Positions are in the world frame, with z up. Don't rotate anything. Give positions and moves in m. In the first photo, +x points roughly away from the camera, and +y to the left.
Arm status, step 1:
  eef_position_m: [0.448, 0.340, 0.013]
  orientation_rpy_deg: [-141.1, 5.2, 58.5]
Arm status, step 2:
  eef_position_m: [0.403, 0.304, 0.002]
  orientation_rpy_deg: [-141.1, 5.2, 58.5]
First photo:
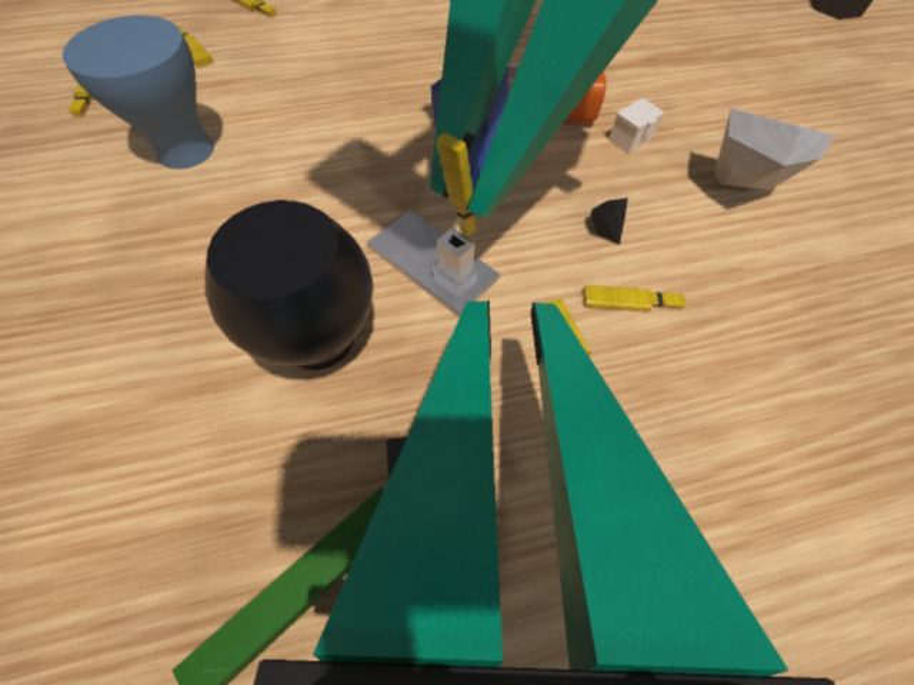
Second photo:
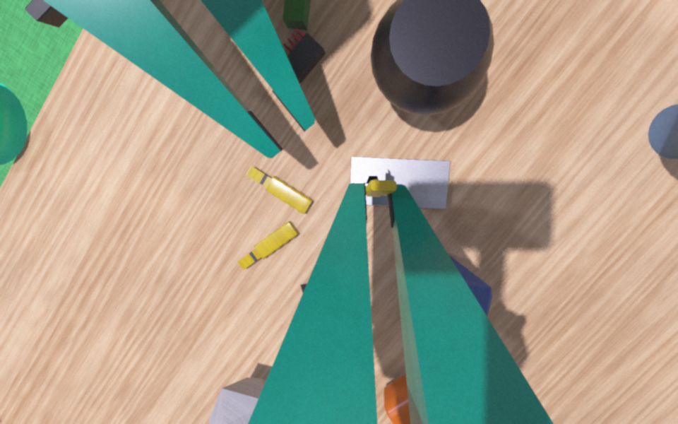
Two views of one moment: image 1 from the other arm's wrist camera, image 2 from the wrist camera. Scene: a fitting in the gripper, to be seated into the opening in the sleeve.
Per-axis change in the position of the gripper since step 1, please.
[-0.045, -0.036, -0.011]

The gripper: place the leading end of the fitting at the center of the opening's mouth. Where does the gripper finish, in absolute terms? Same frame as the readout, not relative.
[0.397, 0.307, 0.001]
